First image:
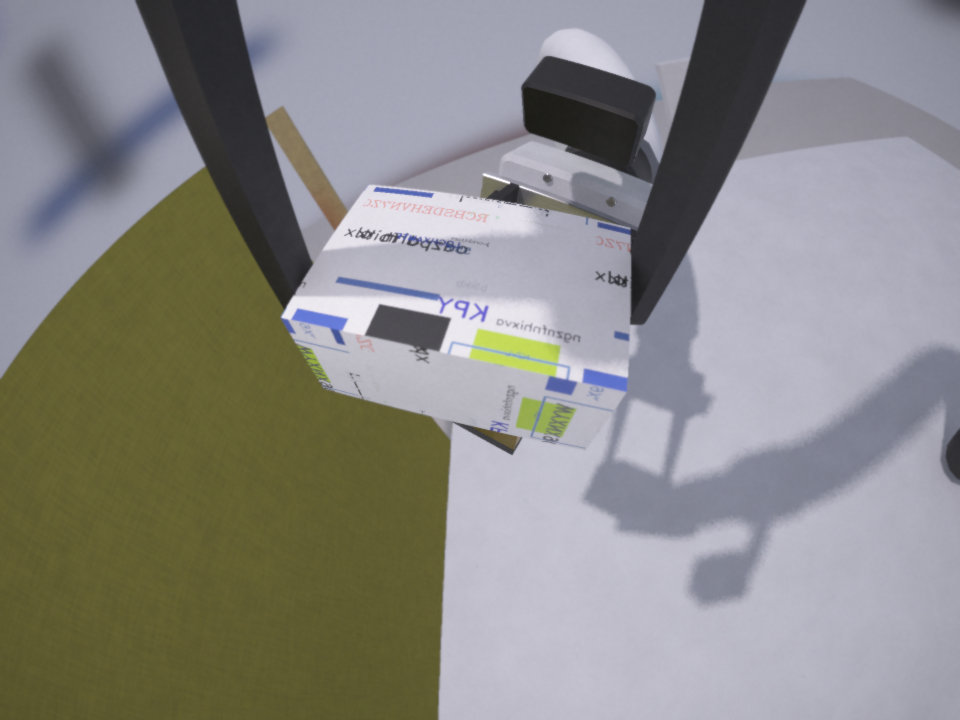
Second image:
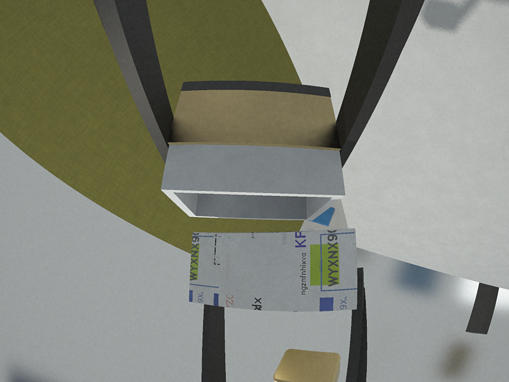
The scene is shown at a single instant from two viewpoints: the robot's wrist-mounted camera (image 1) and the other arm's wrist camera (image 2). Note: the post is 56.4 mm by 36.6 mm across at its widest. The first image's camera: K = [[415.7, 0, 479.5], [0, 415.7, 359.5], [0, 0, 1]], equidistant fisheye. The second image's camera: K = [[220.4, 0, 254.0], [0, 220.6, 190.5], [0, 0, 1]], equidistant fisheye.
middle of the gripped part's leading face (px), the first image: x=471, y=344

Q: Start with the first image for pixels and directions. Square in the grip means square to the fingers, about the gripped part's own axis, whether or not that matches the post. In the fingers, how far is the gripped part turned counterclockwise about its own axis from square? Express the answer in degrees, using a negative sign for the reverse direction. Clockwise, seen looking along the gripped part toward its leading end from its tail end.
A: -15
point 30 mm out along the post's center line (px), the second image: x=250, y=292
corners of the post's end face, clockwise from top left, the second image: x=160, y=189, x=345, y=195, x=312, y=220, x=189, y=216

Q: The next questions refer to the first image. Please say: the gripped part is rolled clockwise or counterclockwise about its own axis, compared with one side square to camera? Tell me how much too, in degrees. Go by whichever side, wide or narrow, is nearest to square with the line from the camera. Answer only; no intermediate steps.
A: clockwise, 14 degrees
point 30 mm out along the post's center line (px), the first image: x=468, y=217
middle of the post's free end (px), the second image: x=252, y=208
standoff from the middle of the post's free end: 8.7 mm
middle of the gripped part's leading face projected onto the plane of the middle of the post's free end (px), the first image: x=471, y=363
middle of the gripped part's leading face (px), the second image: x=277, y=239

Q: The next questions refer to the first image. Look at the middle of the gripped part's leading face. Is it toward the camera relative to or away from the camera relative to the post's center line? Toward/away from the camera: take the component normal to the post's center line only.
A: toward

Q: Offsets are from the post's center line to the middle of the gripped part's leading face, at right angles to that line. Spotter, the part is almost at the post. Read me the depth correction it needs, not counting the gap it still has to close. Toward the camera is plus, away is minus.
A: -21.3 mm
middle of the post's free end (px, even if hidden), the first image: x=468, y=299

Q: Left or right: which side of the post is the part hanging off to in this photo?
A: right

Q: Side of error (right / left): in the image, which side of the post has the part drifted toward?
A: Right
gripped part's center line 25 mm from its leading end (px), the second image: x=276, y=295

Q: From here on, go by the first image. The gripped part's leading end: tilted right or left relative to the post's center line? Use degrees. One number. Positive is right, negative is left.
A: 0
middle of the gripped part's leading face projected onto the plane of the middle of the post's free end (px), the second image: x=277, y=219

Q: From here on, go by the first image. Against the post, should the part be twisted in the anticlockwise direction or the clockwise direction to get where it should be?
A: clockwise

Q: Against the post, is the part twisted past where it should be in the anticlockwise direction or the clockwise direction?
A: anticlockwise
